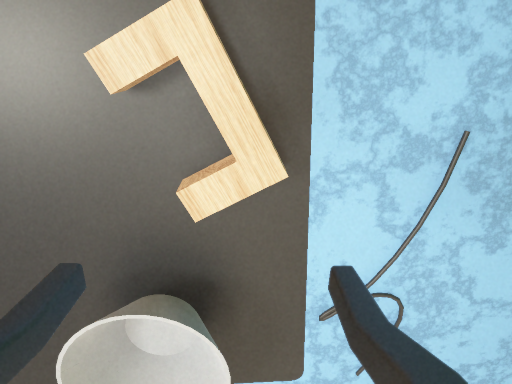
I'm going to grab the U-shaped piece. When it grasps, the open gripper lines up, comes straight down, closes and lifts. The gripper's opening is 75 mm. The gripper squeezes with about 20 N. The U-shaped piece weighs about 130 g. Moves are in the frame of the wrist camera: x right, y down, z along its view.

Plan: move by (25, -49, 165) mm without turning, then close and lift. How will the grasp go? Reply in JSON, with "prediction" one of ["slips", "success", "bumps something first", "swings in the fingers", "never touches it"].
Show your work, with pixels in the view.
Open fingertips: (222, 162) and (314, 164)
Their height above the table: 12 mm
Way in: a finger hits the U-shaped piece at (211, 174).
Answer: {"prediction": "bumps something first"}

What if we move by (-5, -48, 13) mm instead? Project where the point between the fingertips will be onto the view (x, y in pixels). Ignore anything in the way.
(201, 129)

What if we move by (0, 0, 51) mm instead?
(224, 249)

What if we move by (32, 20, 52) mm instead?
(292, 291)

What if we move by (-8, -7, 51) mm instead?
(206, 233)

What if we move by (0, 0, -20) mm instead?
(197, 298)

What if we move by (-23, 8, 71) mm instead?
(185, 257)

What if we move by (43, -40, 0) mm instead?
(346, 148)
